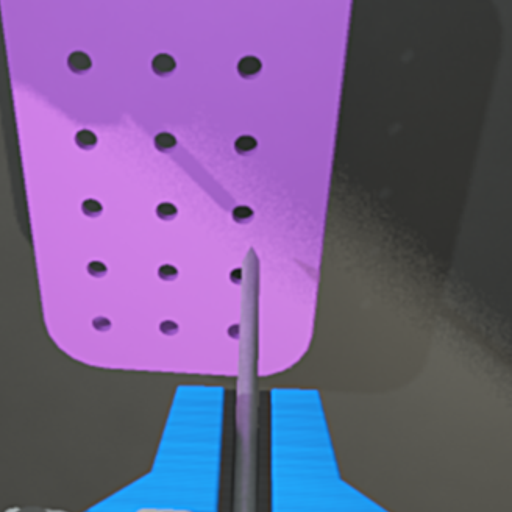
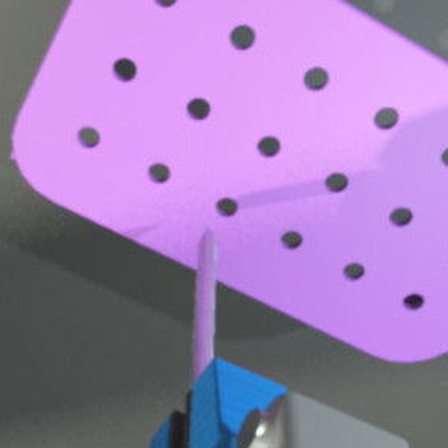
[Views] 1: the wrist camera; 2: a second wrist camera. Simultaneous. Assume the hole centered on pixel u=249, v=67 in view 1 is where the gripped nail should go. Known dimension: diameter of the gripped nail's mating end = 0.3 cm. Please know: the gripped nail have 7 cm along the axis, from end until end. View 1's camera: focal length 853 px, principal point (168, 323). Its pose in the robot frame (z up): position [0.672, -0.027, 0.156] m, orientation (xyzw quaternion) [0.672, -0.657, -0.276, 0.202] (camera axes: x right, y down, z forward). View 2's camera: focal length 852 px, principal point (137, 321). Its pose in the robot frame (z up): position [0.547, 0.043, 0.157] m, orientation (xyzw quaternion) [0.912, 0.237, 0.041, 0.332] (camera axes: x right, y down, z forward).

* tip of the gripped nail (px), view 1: (251, 247)
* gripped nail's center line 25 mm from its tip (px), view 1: (249, 339)
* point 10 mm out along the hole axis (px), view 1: (247, 94)
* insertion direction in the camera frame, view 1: [0.11, -0.63, 0.77]
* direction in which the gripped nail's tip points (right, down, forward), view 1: [0.09, -0.64, 0.77]
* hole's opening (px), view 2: (353, 271)
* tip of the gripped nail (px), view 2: (208, 228)
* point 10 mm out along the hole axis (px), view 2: (360, 304)
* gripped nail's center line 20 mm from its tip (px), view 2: (204, 299)
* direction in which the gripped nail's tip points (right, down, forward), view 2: [0.09, -0.64, 0.77]
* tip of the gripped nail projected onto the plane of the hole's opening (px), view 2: (208, 209)
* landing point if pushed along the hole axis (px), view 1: (252, 227)
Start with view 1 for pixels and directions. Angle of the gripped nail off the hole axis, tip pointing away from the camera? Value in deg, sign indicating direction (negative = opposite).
0
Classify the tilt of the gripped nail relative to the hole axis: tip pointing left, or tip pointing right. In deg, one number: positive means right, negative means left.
-1
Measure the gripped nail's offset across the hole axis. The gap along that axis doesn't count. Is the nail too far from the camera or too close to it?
Too far from the camera, by 30.1 mm.
